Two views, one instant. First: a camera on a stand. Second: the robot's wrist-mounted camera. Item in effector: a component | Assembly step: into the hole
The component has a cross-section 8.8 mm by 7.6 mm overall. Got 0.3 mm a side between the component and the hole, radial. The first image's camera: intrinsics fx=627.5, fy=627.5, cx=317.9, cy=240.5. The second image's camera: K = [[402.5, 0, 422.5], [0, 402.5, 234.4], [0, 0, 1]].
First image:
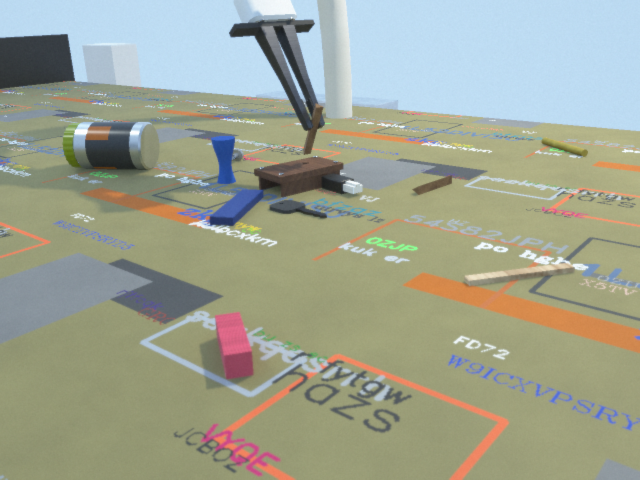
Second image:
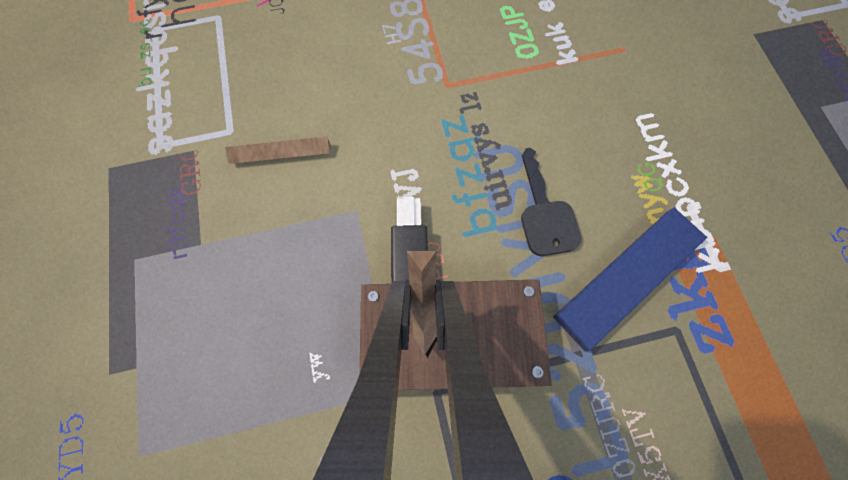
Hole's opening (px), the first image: [305, 163]
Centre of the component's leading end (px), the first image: [305, 152]
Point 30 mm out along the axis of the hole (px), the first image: [304, 133]
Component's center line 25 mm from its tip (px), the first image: [311, 131]
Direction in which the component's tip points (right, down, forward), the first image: [-0.24, 0.74, 0.62]
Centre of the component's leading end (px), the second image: [424, 343]
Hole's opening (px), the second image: [427, 344]
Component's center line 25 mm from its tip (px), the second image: [423, 309]
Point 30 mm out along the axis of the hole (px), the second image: [427, 340]
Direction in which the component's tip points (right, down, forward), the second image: [0.02, 0.67, 0.74]
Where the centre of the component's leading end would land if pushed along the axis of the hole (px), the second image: [424, 344]
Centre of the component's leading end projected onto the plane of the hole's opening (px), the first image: [306, 163]

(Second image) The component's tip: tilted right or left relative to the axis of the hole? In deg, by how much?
0.7° right

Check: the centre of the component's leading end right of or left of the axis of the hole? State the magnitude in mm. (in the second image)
1.1 mm left

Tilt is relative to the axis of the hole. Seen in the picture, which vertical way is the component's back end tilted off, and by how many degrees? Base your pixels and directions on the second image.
Up, 24.6°

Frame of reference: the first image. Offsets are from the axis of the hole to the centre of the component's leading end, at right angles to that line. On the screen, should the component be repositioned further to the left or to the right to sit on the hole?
It should be repositioned further to the left.

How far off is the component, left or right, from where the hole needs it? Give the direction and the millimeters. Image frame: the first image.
0.9 mm right
